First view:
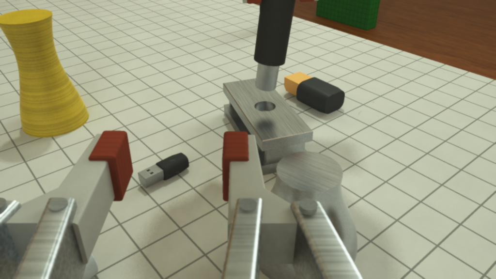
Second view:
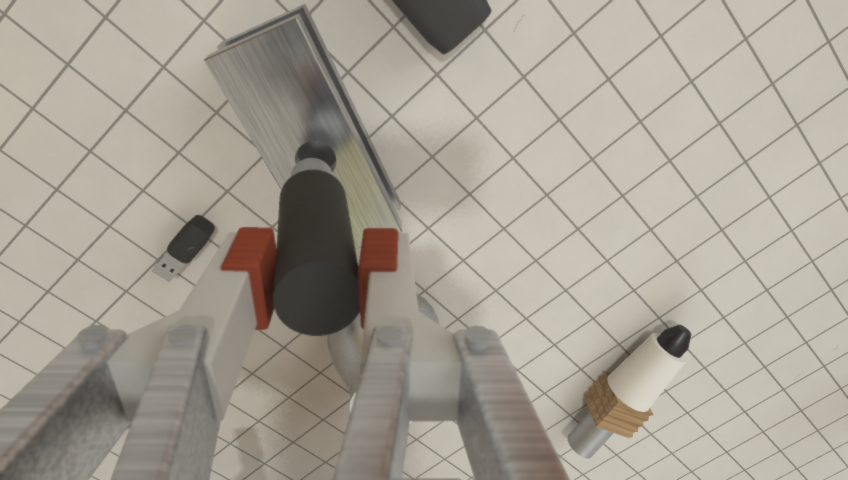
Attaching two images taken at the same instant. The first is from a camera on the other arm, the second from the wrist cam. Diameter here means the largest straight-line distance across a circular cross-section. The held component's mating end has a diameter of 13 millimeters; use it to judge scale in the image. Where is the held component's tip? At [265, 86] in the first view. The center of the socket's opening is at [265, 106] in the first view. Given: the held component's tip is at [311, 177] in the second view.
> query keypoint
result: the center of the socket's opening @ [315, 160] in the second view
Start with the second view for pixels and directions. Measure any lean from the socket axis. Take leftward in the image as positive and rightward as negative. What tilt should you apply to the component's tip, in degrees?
-6°
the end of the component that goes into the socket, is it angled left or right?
left
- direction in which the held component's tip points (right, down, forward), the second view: [-0.18, -0.47, 0.86]
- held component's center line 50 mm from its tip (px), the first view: [277, 4]
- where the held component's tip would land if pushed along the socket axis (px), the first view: [265, 106]
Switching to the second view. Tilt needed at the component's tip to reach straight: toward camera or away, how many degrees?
Toward, 4°
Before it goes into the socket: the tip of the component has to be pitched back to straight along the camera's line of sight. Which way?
Toward the lens
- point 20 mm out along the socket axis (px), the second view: [309, 186]
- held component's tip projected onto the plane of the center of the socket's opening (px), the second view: [315, 159]
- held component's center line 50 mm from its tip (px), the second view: [316, 256]
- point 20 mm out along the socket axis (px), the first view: [265, 77]
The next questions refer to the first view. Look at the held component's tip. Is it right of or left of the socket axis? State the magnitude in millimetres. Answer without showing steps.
0.0 mm
